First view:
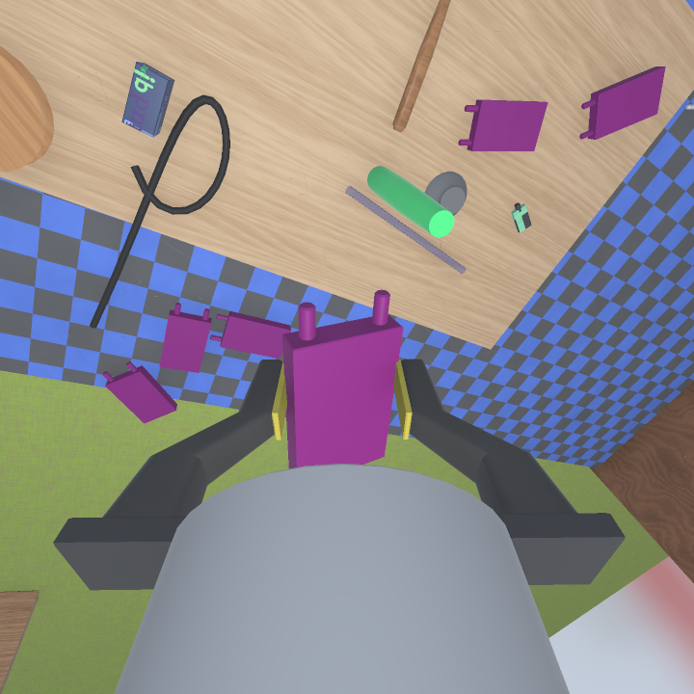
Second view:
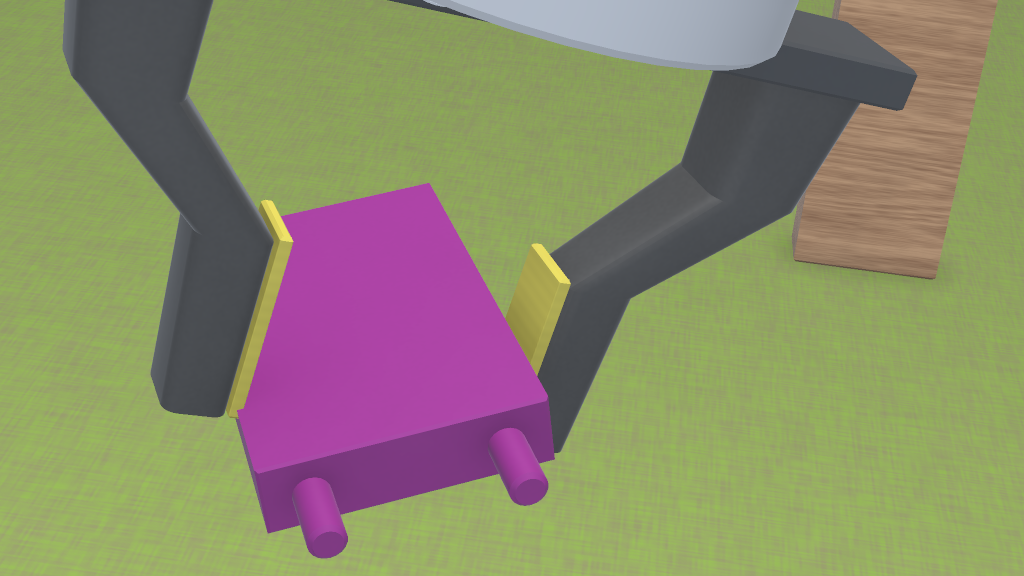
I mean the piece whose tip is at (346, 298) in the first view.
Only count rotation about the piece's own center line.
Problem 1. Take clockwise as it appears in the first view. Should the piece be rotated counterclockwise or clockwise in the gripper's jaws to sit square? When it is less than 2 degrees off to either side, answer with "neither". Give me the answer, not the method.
clockwise
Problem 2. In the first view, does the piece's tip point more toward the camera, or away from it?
toward
